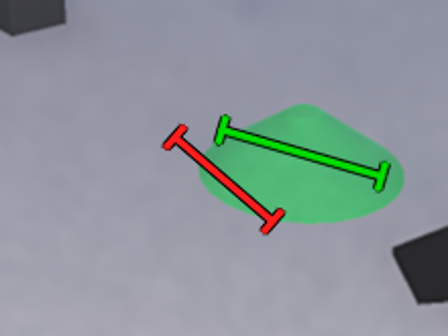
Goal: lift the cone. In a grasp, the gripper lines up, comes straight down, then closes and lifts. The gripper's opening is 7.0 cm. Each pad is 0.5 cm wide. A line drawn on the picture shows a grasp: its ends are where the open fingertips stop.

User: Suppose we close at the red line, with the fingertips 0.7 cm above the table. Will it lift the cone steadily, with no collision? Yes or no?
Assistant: No
